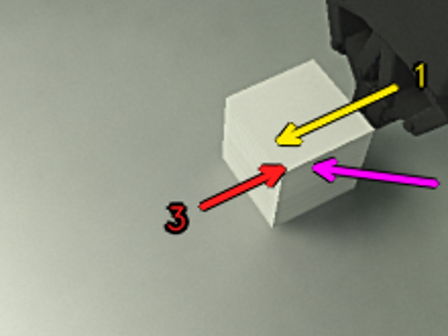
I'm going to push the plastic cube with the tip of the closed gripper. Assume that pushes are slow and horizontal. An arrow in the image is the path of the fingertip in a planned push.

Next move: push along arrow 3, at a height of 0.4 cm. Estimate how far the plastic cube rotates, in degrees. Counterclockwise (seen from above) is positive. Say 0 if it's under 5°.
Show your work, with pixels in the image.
The push goes from (202, 206) to (281, 169).
In the image, it goes mostly right.
The center of mass is at (292, 144). Projected to the push's height, it's at (288, 166).
The push's line passes through the center of mass.
Pushing right, through the center of mass, slides it with almost no turn.
Answer: 0
